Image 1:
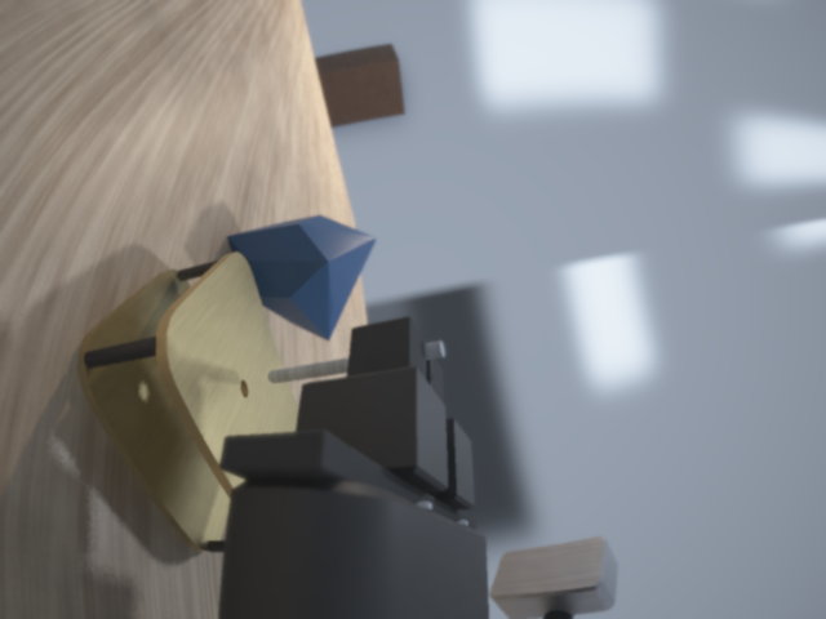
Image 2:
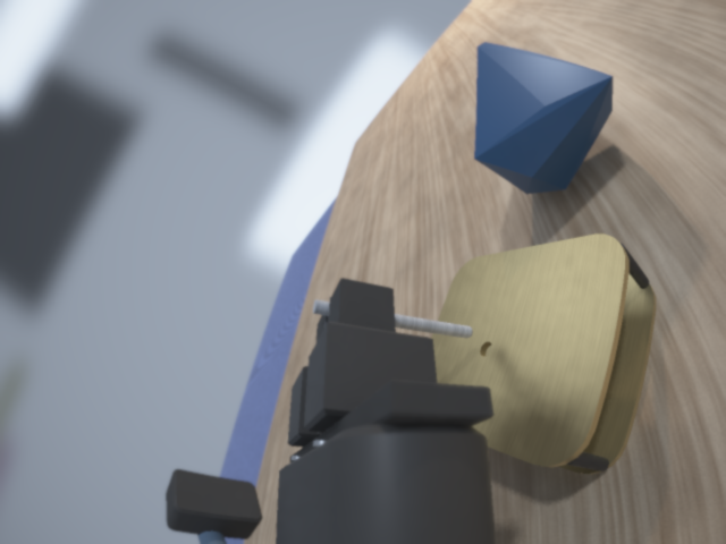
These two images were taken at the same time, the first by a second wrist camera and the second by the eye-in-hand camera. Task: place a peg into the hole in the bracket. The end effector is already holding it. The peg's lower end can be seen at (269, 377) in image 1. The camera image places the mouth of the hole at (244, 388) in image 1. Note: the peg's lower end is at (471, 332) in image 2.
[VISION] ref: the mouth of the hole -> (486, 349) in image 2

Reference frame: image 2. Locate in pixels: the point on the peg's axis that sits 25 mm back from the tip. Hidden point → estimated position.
(414, 323)

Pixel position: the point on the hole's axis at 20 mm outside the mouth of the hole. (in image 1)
(298, 379)

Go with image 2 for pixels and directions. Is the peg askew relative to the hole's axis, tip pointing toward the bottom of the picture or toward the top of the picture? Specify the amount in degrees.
17° up

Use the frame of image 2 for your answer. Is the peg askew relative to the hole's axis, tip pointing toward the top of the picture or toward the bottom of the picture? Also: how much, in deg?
17° up

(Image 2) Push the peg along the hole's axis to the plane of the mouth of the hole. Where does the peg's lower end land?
(486, 341)

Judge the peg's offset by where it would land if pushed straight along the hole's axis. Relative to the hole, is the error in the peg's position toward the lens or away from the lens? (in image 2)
Away from the lens

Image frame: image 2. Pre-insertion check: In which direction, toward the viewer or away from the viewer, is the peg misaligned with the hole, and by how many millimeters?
Away from the viewer, 1.8 mm

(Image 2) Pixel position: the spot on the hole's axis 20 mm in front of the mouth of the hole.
(450, 330)

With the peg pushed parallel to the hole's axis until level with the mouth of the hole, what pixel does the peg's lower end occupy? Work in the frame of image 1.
(245, 381)

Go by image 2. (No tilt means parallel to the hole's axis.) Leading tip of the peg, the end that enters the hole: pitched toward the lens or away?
Toward the lens

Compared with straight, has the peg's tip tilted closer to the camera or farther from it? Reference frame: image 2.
Closer to the camera.

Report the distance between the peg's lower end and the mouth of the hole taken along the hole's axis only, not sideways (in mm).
9.1

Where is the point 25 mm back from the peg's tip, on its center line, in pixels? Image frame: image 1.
(331, 367)

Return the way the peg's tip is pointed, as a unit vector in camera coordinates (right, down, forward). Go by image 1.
[-0.95, 0.20, 0.25]

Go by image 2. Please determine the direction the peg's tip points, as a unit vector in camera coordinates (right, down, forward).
[0.94, 0.20, 0.27]

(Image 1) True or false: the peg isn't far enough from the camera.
False

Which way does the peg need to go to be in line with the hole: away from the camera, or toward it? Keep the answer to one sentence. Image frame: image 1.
It needs to go toward the camera.

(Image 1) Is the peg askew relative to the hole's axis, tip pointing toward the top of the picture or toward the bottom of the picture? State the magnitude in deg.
1° up
